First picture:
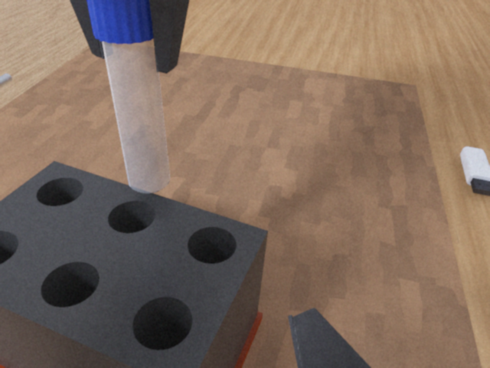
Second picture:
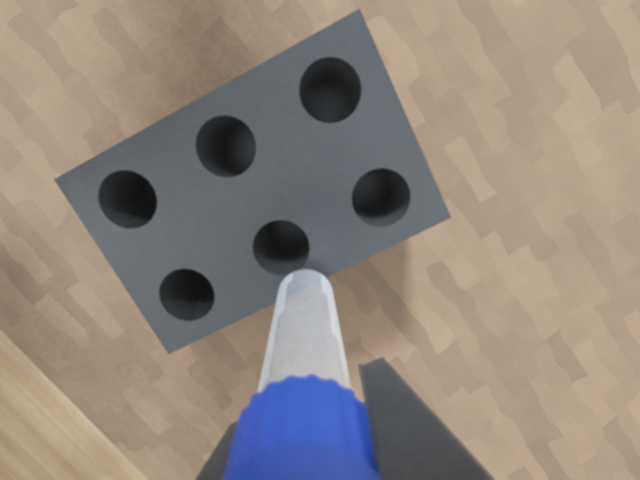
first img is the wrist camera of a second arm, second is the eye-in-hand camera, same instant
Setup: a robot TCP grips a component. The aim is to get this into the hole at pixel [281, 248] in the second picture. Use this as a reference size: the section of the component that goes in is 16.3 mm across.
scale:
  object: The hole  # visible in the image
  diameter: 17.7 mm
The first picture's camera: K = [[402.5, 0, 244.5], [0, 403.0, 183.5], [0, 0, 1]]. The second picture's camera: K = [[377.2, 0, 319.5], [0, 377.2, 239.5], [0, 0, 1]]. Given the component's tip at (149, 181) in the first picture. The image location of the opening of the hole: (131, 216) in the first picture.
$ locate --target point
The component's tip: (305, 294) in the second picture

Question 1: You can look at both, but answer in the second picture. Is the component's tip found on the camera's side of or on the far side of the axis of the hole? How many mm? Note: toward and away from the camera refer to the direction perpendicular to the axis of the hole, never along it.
10.8 mm to the far side
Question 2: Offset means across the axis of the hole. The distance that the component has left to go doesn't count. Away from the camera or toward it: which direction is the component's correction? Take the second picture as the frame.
Toward the camera.
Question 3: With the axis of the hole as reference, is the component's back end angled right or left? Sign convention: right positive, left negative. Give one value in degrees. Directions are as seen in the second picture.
2
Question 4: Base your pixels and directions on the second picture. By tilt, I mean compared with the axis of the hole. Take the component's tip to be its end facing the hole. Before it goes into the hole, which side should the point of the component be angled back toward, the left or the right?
It should be angled back toward the right.
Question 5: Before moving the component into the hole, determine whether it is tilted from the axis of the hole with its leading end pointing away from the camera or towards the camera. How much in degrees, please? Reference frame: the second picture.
0°
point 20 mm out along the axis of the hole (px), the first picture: (124, 175)
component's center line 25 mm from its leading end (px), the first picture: (141, 127)
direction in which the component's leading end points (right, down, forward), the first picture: [-0.03, 0.79, 0.62]
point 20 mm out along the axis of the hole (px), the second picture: (273, 266)
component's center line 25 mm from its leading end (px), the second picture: (305, 332)
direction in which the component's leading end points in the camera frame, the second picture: [-0.04, -0.22, 0.98]
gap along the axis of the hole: 5.6 mm
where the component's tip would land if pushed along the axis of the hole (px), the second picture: (306, 288)
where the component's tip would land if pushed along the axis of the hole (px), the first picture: (151, 192)
